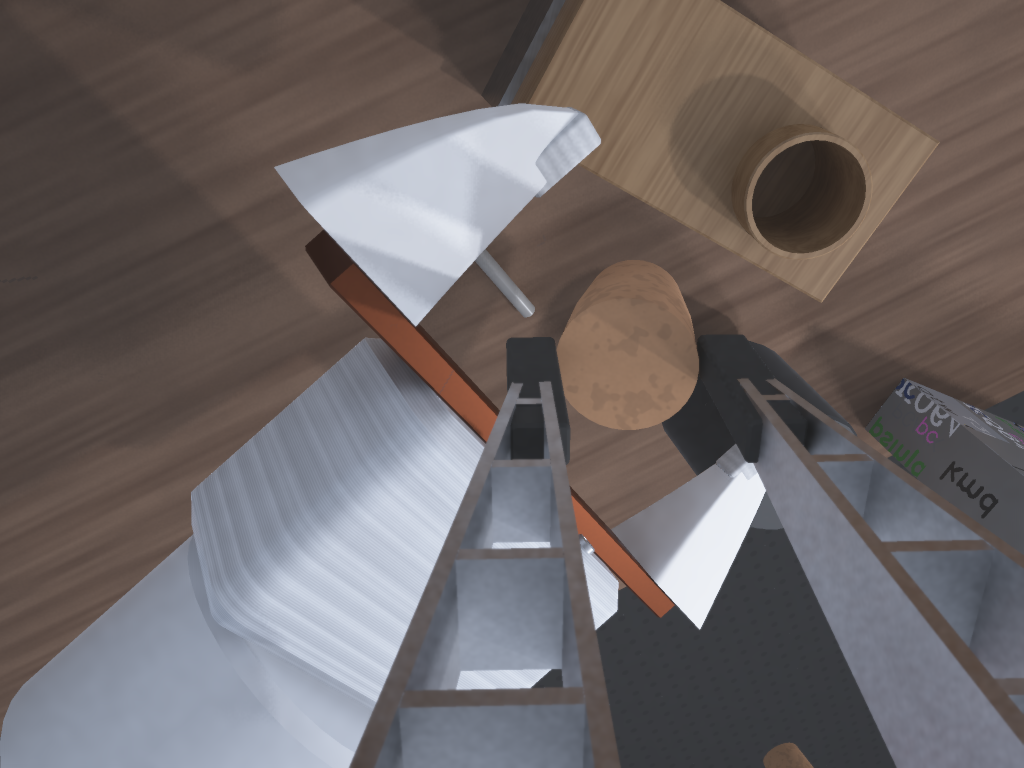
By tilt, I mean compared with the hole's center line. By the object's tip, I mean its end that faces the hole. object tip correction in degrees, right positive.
-11
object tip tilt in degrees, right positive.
11
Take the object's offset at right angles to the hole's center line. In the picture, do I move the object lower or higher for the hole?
Move it higher in the picture.
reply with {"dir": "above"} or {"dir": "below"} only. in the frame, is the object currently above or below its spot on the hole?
{"dir": "below"}
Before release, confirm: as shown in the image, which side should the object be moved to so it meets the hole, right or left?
Right
